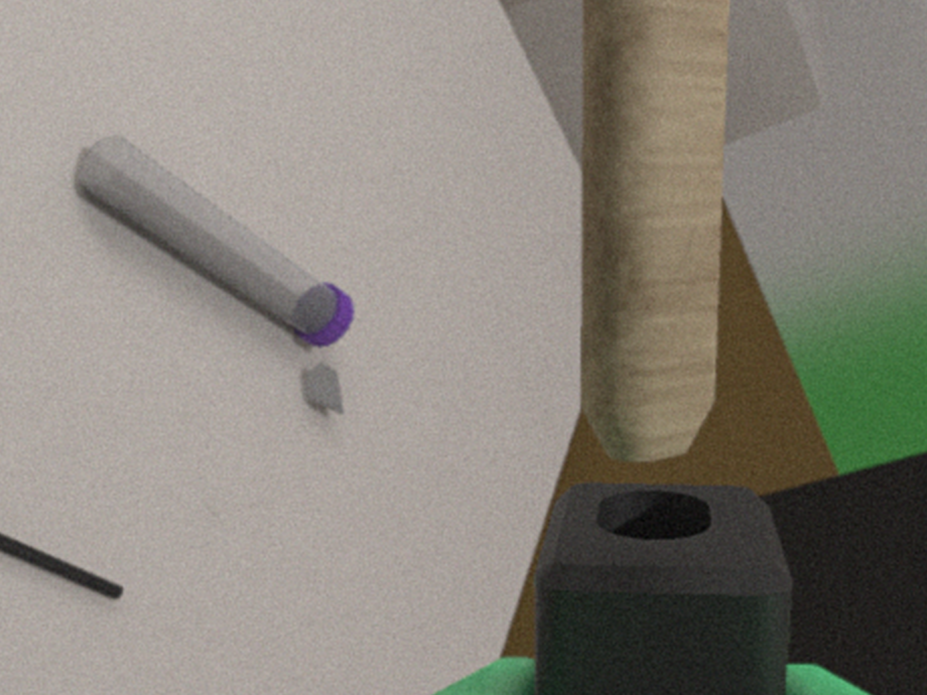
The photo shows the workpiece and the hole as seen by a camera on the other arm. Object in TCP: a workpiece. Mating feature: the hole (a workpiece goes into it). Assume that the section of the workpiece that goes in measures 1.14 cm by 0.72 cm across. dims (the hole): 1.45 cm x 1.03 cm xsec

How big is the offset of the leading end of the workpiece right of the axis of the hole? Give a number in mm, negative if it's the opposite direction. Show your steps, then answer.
Leading end at (647, 451), hole at (653, 513)
Gap along the axis ≈ 8.9 mm
Pushed straight in, it lands at (645, 559)
Its miss has a component of 7.8 px left
Scale that way ≈ 11.7 px/mm
Offset = 7.8 / 11.7 = 0.7 mm
Answer: -0.7
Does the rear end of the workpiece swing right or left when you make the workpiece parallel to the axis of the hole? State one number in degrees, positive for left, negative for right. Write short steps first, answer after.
Leading end at (647, 451)
30 mm back along its center line: (656, 45)
If it were straight, that would be at (656, 45)
The difference has a component of 0.0 px right
At about 14.03 px/mm, that's 0.0 / 14.03 = 0.0 mm
Its rear end leans asin(0.0 / 30) = 0° that way
Answer: 0
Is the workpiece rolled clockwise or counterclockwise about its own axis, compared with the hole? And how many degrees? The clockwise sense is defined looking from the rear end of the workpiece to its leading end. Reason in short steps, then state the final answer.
Across its leading end, its midline runs from (614, 458) to (679, 445)
Matched to the hole, that would run from (647, 463) to (647, 441)
So it's rolled about 48° clockwise
Answer: 48° clockwise
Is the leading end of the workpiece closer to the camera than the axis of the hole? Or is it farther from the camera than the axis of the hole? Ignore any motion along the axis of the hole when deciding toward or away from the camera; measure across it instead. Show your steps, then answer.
Leading end at (647, 451), hole at (653, 513)
Gap along the axis ≈ 8.9 mm
Pushed straight in, it lands at (645, 559)
Its miss has a component of 45.6 px closer to the camera
Scale that way ≈ 3.82 px/mm
Offset = 45.6 / 3.82 = 11.9 mm
Answer: closer
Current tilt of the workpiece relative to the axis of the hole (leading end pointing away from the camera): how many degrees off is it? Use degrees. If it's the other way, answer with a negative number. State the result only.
0
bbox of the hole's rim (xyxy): [596, 490, 711, 539]
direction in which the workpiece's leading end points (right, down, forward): [-0.02, 0.96, 0.27]
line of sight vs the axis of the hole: 72°
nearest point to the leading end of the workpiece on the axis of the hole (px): (656, 417)
